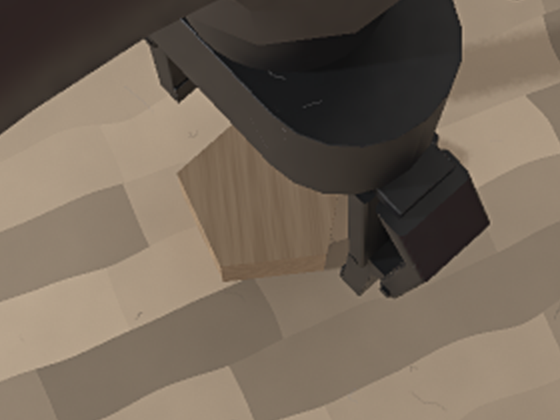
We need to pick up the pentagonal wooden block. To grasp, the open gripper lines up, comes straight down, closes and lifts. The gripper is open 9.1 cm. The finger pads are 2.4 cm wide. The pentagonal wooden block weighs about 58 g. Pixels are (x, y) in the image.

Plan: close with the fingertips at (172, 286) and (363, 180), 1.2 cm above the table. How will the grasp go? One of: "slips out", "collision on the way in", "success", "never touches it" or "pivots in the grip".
success
